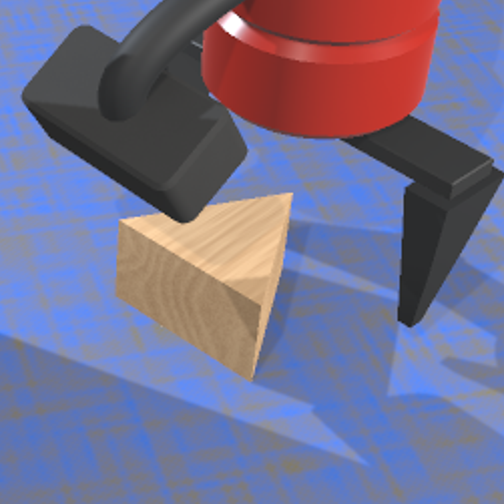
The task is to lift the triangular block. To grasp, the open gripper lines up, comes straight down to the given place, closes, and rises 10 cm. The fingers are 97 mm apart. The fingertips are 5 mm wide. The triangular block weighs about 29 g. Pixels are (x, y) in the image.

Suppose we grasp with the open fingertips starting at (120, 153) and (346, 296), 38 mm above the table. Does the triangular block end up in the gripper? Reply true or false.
false
